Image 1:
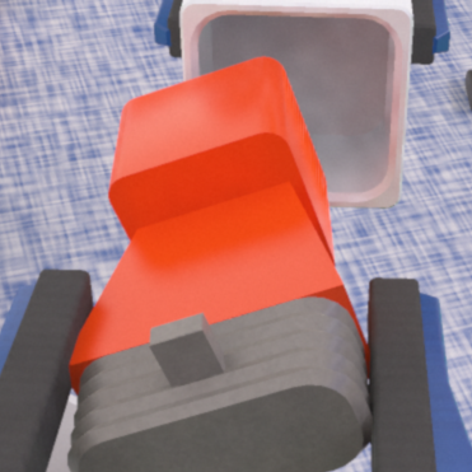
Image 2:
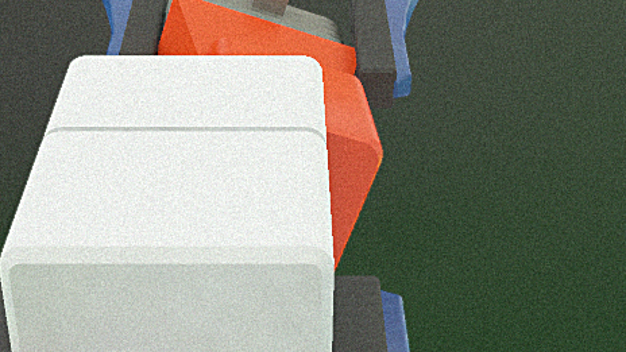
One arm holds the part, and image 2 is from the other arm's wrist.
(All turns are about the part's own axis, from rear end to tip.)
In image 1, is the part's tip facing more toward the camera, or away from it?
away

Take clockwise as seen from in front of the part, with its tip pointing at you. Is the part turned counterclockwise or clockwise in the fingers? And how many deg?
clockwise, 19 deg
